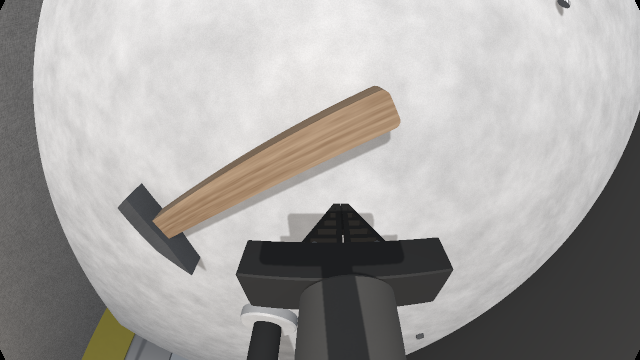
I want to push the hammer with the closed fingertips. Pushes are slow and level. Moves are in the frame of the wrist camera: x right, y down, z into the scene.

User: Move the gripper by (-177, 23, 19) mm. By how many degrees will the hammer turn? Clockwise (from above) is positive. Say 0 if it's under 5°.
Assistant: -24
